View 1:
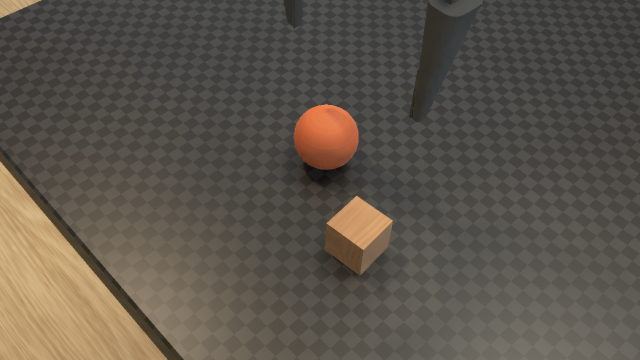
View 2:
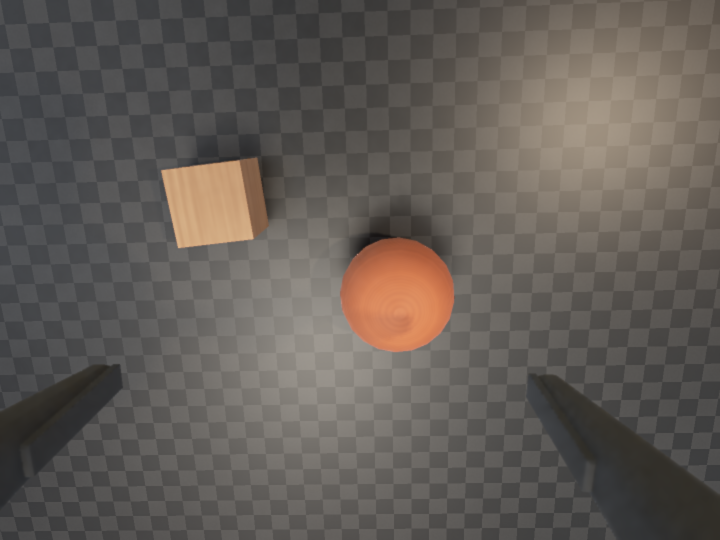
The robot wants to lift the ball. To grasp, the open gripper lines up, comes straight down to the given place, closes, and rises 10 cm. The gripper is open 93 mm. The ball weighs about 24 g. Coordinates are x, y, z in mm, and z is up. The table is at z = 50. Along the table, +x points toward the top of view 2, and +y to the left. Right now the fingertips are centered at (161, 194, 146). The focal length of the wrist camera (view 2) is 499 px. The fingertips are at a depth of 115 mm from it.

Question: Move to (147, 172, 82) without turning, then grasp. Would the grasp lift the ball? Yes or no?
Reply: No

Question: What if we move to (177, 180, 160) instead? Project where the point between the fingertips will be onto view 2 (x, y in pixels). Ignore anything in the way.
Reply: (387, 339)

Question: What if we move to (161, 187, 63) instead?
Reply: (360, 280)

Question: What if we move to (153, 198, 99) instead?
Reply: (323, 334)

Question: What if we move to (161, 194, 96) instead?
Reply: (337, 309)
